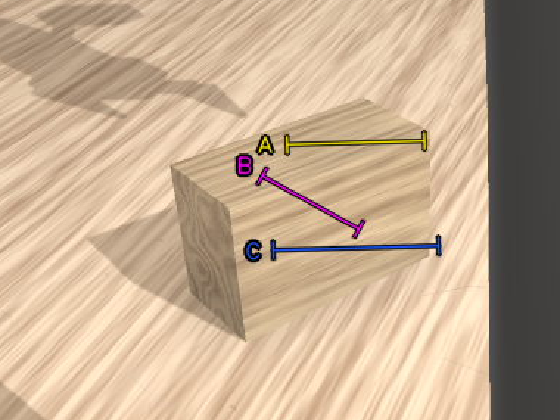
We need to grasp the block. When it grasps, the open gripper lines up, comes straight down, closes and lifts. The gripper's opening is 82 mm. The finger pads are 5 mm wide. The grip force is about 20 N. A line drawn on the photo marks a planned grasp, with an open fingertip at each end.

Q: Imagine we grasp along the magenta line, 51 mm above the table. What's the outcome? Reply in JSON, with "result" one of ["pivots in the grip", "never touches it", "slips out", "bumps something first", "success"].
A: {"result": "success"}
